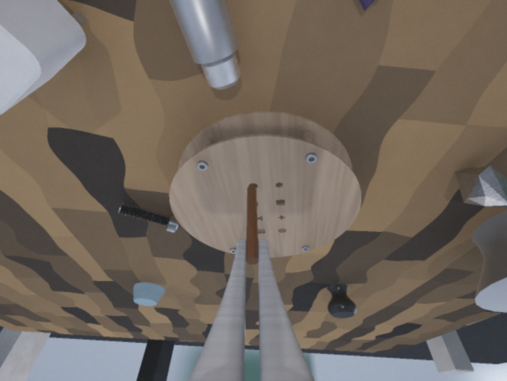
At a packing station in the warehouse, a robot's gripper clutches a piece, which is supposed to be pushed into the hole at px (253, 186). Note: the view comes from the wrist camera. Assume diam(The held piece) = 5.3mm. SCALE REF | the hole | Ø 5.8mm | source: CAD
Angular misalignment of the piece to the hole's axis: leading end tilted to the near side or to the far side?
Far side
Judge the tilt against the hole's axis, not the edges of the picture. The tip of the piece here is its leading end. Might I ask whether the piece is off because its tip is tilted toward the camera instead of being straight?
No
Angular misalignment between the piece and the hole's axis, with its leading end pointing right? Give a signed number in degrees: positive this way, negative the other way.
-2
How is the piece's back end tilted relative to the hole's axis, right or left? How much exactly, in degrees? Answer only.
Right, 2 degrees
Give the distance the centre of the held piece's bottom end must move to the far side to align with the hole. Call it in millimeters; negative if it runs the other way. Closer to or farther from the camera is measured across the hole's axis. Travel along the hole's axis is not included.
9
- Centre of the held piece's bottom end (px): (251, 189)
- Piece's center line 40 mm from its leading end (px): (252, 247)
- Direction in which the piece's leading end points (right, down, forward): [-0.01, -0.64, 0.77]
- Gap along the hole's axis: 10 mm
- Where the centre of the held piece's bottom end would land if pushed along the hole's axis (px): (252, 176)
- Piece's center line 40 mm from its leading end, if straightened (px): (248, 253)
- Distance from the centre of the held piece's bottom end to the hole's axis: 9 mm
